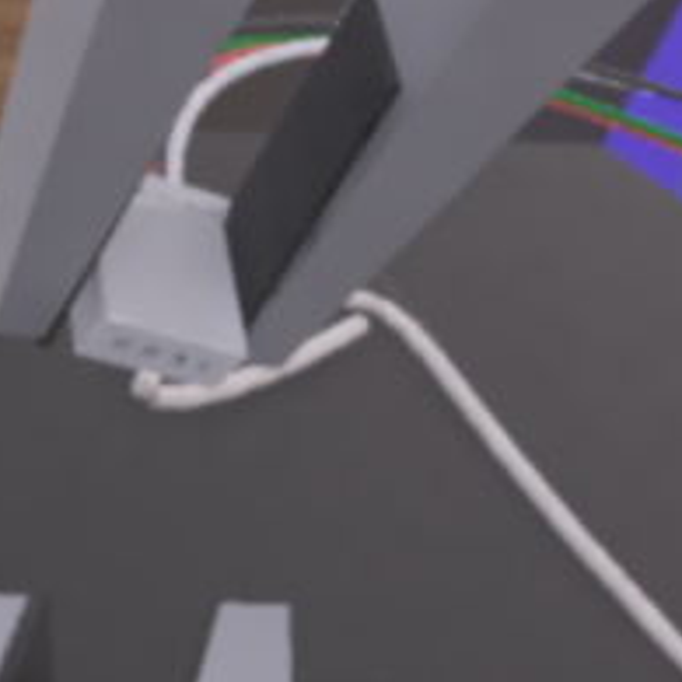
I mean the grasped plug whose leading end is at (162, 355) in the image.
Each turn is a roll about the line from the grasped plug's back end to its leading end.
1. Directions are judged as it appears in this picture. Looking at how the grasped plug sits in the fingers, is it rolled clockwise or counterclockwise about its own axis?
clockwise
